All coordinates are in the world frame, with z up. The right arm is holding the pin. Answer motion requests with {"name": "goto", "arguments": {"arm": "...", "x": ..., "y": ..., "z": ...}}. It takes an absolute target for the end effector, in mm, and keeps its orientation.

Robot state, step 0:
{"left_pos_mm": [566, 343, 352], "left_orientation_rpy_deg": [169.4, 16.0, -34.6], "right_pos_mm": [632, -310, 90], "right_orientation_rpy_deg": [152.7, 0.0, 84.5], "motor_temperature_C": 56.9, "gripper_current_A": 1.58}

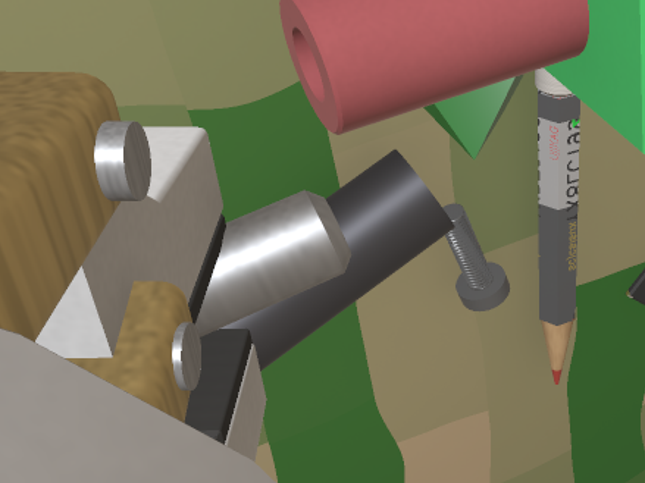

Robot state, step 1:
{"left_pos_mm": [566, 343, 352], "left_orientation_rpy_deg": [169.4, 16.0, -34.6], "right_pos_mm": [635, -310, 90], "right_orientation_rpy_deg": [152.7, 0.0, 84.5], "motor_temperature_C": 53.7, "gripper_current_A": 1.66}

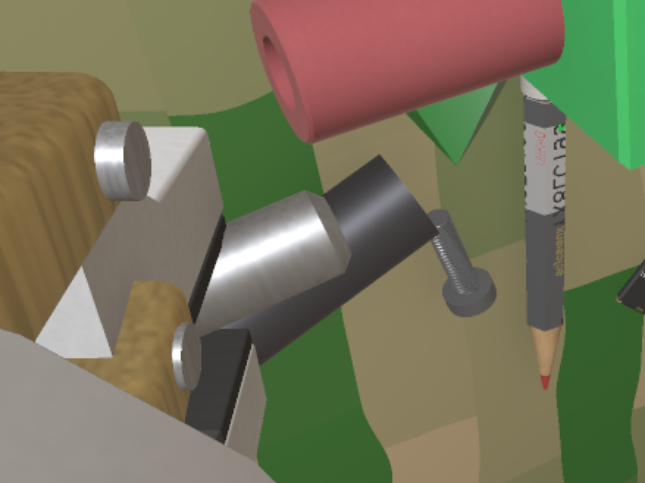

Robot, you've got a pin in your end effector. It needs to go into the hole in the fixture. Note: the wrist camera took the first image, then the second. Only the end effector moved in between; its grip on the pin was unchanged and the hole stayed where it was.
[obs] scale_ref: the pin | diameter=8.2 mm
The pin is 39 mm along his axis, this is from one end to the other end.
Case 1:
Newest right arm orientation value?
[152.7, 0.0, 84.5]

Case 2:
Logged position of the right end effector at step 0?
[632, -310, 90]
